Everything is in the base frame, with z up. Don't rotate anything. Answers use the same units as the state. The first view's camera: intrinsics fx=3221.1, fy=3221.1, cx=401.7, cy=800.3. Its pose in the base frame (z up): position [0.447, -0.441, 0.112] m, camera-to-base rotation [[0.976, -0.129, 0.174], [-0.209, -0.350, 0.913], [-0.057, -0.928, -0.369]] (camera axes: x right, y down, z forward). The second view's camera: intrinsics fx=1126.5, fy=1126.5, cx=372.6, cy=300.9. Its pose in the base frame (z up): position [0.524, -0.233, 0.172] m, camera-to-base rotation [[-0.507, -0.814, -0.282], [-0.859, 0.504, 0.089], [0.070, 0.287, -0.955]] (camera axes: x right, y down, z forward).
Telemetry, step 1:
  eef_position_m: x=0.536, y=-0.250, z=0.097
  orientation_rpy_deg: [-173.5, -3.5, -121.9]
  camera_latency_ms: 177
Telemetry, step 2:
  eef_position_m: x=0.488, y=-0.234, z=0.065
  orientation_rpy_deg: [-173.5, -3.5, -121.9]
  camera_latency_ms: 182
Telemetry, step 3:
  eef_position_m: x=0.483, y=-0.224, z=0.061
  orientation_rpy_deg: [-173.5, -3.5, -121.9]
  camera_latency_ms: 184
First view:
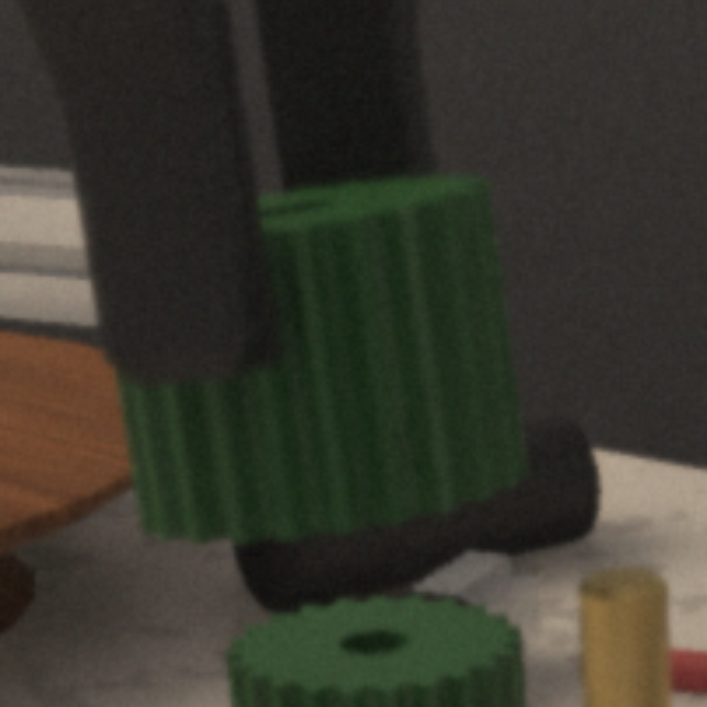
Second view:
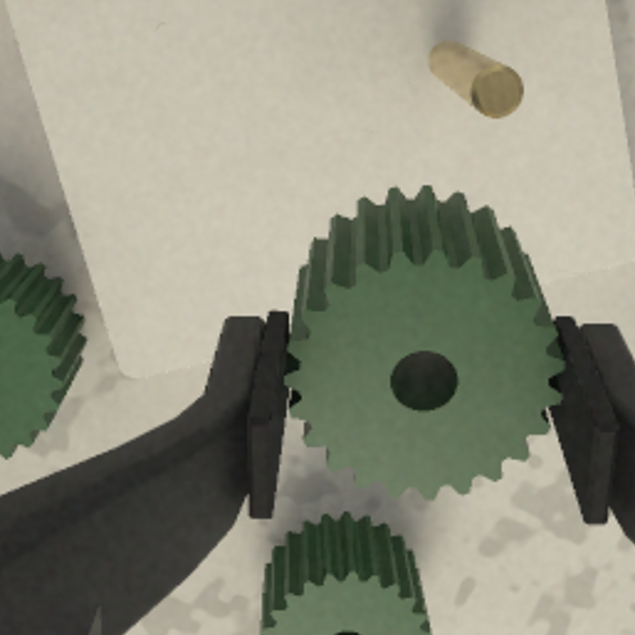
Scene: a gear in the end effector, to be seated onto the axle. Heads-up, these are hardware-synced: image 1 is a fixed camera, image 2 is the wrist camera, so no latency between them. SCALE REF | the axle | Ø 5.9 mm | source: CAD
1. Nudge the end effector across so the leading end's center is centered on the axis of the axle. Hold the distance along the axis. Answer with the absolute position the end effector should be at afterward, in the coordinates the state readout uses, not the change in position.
x=0.498, y=-0.244, z=0.061
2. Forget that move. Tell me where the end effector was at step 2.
x=0.488, y=-0.234, z=0.065
